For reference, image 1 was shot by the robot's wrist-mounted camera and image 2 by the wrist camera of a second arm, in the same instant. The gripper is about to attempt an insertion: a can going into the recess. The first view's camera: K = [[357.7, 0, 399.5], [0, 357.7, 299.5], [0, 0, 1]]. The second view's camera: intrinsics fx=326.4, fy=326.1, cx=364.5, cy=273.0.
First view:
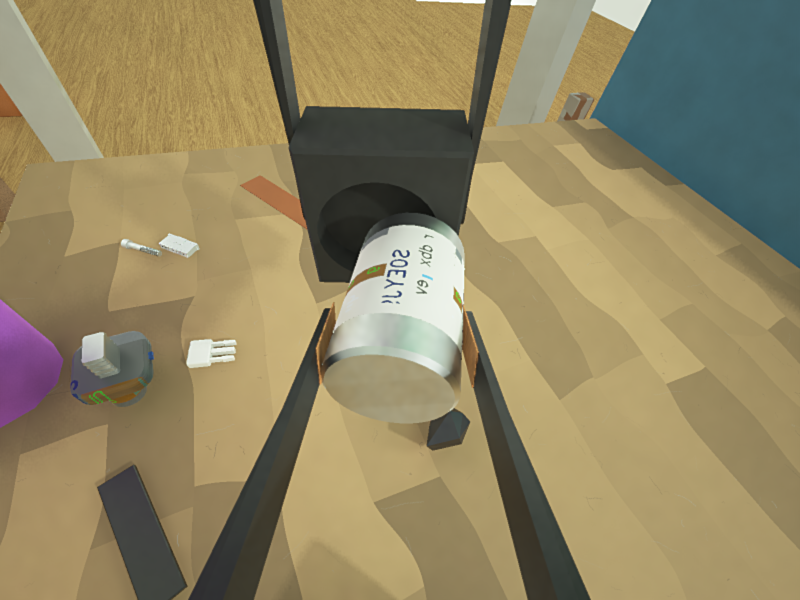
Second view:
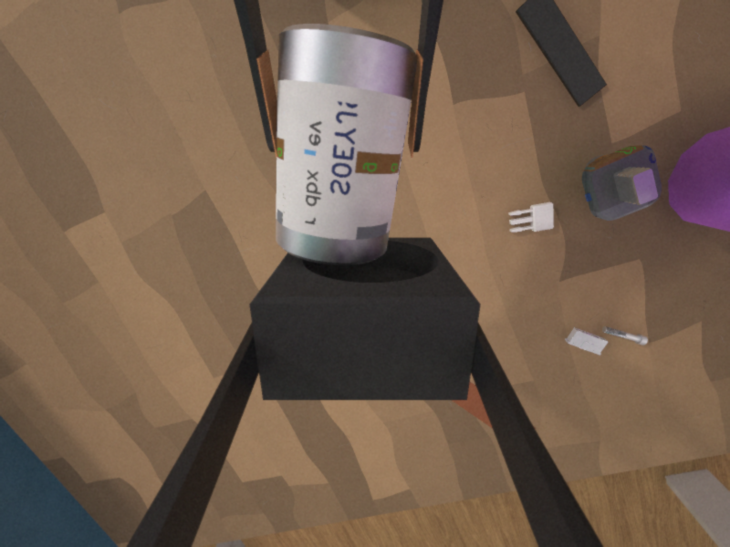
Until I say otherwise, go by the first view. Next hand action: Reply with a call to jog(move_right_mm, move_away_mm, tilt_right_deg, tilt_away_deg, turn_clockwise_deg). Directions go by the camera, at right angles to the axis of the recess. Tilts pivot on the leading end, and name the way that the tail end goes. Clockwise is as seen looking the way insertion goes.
jog(-18.7, -8.4, 7, 4, 0)
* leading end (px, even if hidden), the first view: [413, 254]
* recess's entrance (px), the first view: [378, 236]
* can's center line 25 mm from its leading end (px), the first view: [407, 286]
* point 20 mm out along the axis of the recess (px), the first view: [376, 263]
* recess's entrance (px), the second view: [370, 257]
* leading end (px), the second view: [332, 244]
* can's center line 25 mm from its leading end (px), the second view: [336, 193]
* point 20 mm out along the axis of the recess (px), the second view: [370, 214]
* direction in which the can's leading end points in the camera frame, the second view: [-0.13, 0.90, 0.42]
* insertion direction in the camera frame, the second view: [0.00, 0.93, 0.36]
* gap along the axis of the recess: 4 mm
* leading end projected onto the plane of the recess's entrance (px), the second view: [332, 251]
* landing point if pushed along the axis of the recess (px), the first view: [413, 249]
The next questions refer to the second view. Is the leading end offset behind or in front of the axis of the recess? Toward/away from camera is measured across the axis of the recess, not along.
behind
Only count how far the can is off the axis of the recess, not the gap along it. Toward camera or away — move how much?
9 mm toward the camera.
